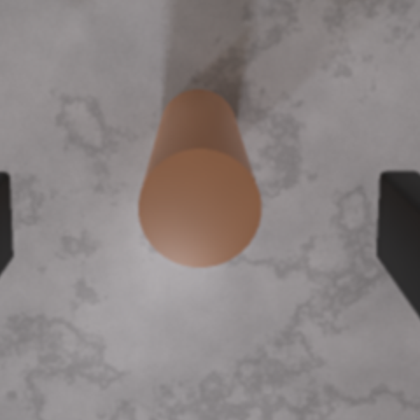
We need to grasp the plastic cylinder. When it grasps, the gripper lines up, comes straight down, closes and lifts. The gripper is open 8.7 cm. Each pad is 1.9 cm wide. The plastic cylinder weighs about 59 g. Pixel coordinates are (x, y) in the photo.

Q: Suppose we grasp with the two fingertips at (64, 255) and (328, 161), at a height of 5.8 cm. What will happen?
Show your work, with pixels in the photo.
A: Way in: clear.
The fingers overlap it by 2.4 cm from their tips.
Width at the pads: 3.2 cm
Once gripped, the pads press on it head-on.
Weight: about 59 g
Center of mass: (198, 157), 0.9 cm horizontally from the middle of where it's gripped
The pads can hold that.
Answer: It's held firmly, and lifts cleanly.
